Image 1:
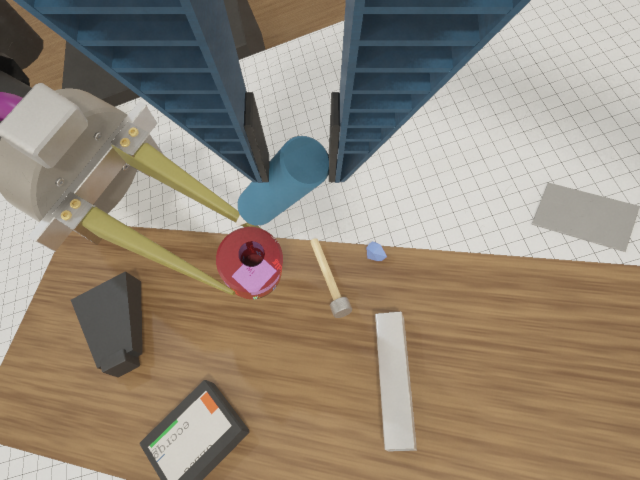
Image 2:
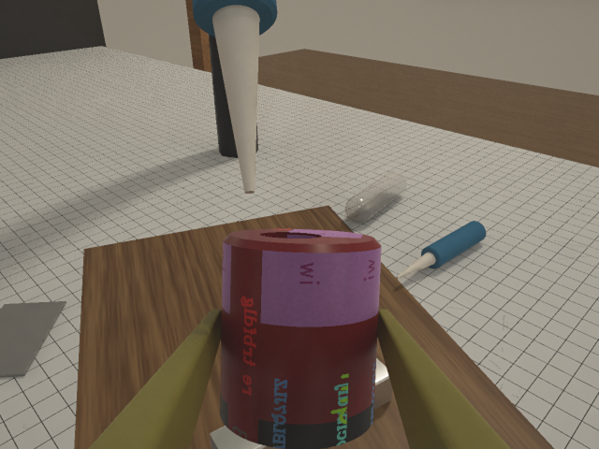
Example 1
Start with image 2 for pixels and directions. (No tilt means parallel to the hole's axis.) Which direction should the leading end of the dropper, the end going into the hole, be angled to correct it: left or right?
left
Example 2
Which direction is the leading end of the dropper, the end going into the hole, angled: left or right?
right
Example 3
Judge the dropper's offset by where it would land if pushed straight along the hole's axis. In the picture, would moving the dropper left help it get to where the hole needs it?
No
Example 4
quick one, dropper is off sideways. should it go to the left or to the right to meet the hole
to the right
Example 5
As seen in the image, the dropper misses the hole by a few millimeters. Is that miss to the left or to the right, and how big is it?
To the left, 8.8 mm
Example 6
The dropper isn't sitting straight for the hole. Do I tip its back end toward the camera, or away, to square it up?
Toward
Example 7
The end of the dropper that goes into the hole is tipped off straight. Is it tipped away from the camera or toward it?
toward
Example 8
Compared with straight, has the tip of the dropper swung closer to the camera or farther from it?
closer
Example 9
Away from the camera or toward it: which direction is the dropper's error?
Toward the camera.
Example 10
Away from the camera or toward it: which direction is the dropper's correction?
Away from the camera.
